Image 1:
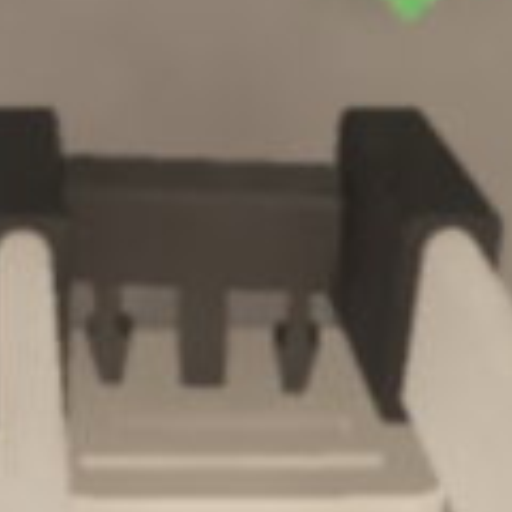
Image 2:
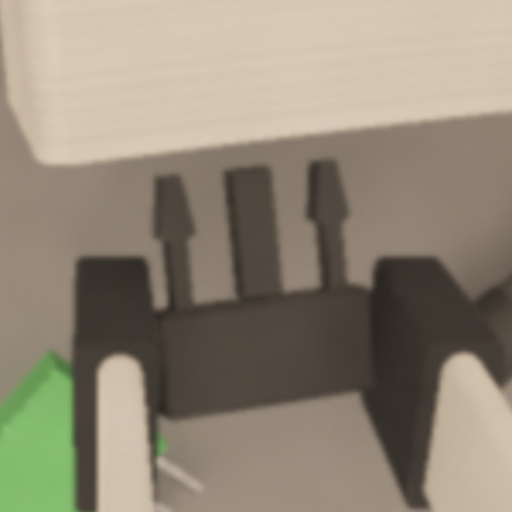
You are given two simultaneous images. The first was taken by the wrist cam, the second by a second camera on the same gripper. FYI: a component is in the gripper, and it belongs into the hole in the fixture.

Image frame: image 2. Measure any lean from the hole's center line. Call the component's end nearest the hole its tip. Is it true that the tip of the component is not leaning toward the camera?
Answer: Yes
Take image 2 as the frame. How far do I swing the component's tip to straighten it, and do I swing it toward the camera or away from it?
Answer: 17°, toward the camera
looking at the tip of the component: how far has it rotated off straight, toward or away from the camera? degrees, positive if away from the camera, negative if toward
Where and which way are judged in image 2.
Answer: +17°
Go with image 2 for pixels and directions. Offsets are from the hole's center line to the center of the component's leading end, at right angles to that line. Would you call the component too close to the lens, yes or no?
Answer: No
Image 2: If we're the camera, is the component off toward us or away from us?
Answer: away from us
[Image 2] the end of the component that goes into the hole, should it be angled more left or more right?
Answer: right
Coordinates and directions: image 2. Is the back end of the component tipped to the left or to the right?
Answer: right
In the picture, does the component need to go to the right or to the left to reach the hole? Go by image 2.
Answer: It needs to go to the left.
